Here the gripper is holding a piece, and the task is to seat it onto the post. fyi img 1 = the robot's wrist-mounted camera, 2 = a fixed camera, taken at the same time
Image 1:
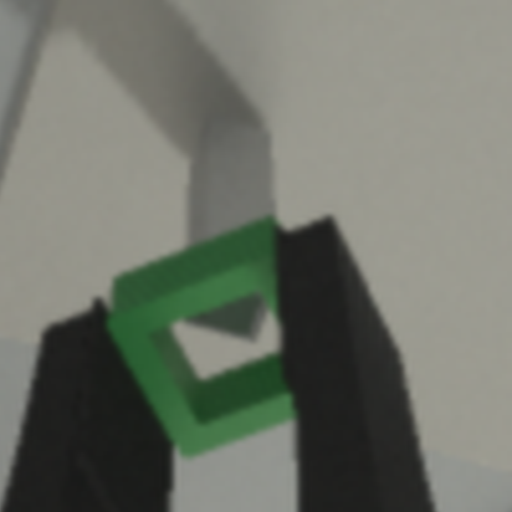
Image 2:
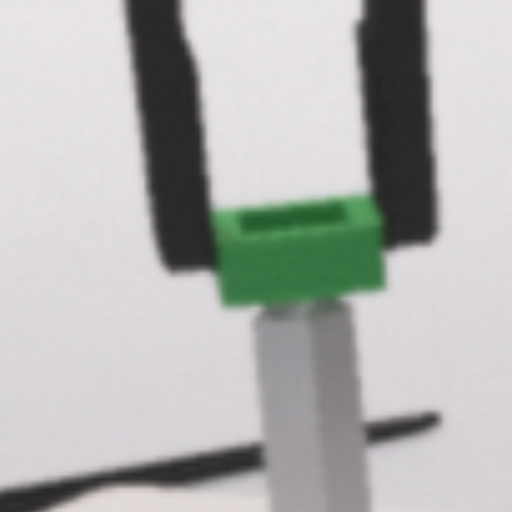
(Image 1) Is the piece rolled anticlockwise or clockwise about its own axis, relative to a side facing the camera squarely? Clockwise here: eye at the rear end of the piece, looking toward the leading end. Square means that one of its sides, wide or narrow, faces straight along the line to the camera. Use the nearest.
Anticlockwise
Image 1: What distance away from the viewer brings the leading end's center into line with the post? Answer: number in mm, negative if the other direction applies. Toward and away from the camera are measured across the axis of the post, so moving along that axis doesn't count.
0.8
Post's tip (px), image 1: (231, 309)
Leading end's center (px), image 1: (228, 315)
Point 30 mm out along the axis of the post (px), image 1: (232, 502)
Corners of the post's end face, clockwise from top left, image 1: (214, 281), (264, 295), (247, 337), (198, 323)
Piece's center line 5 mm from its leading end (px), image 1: (228, 343)
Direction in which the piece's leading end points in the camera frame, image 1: [0.00, -0.37, 0.93]
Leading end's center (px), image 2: (299, 283)
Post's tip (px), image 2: (301, 300)
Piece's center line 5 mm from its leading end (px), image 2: (295, 241)
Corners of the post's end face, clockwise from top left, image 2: (267, 304), (296, 293), (335, 295), (305, 307)
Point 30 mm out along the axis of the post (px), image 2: (277, 46)
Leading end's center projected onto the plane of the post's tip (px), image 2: (301, 302)
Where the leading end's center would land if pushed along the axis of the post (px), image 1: (228, 303)
